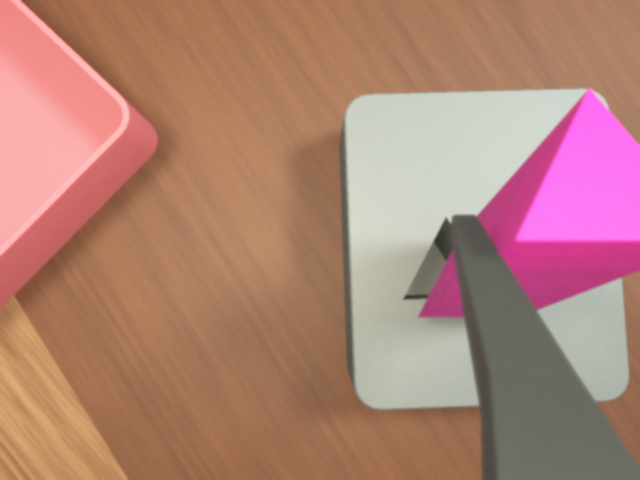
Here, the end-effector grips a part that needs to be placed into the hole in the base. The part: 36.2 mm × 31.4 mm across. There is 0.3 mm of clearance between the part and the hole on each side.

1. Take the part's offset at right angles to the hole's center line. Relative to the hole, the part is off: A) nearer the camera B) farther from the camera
B
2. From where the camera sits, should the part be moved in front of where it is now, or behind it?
in front
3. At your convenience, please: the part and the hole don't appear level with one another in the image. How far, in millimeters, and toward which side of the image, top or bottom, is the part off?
Toward the bottom, 6.6 mm
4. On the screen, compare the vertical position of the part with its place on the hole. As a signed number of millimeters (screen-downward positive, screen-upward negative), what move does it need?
-6.6 mm
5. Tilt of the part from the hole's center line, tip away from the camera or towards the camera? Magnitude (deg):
away, 1°
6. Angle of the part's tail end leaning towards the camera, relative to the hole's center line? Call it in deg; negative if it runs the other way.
1
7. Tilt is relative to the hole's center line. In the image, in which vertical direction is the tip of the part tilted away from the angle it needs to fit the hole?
Down
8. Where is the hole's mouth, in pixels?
(448, 270)
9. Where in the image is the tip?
(465, 288)
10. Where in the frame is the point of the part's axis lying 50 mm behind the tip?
(517, 251)
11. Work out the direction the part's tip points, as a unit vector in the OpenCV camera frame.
[0.00, 0.29, 0.96]
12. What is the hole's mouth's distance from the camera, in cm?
20.4 cm
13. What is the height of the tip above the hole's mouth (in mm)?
14.3 mm
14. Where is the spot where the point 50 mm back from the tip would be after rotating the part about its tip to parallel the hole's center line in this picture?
(522, 293)
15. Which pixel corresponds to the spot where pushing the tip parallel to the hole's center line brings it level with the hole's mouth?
(454, 287)
